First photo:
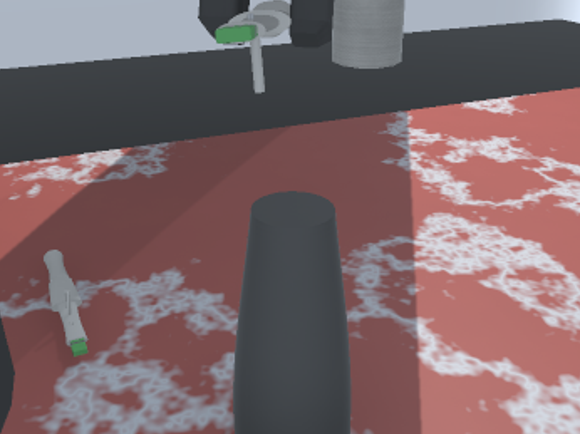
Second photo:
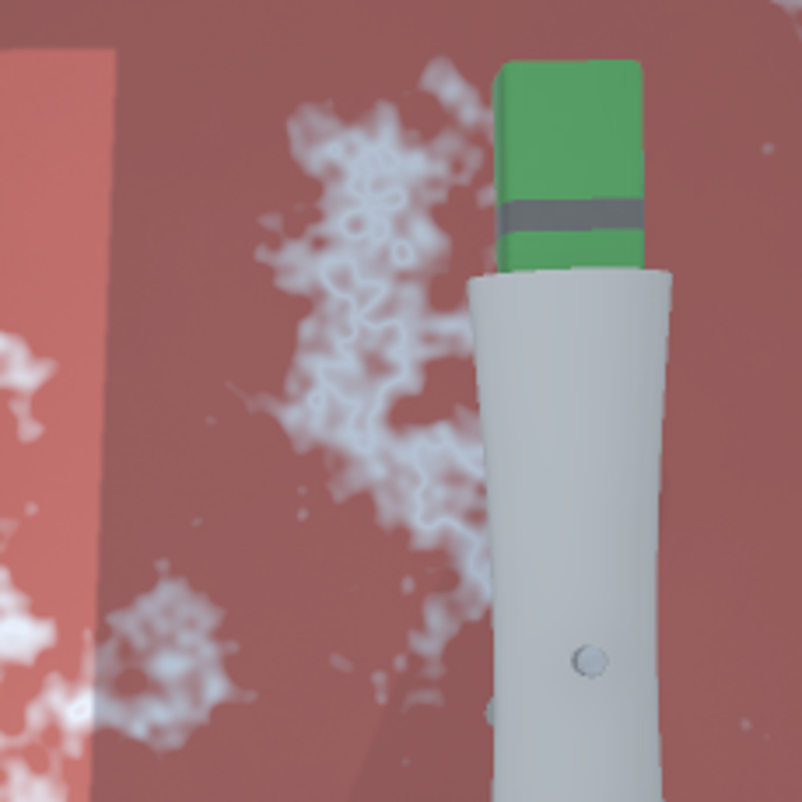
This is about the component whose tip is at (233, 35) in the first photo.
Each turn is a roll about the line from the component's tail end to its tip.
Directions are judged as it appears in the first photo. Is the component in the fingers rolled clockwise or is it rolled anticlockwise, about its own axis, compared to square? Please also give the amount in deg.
Anticlockwise, 7 degrees

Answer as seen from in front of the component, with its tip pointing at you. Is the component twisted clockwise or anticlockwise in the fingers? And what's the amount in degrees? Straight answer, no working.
Anticlockwise, 7 degrees

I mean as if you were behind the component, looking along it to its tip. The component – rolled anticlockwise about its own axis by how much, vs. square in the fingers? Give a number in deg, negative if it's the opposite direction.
-7

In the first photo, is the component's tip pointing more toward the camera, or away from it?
Toward
